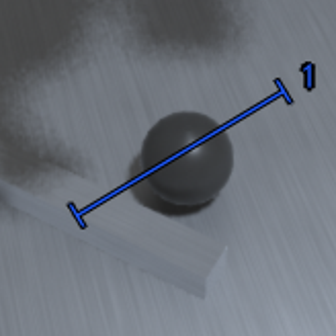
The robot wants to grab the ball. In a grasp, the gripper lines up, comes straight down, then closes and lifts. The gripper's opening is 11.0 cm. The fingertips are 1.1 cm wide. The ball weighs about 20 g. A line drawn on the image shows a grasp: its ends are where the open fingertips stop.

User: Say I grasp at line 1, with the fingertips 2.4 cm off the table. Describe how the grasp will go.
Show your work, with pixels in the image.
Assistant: Open fingertips: (77, 215) and (283, 91)
Way in: clear.
The fingers overlap it by 1.6 cm from their tips.
Width at the pads: 3.8 cm
Once gripped, the pads press on it about 10° from head-on.
Weight: about 20 g
Center of mass: (186, 158), 0.1 cm horizontally from the middle of where it's gripped
The pads can hold that.
Answer: It's held firmly, and lifts cleanly.
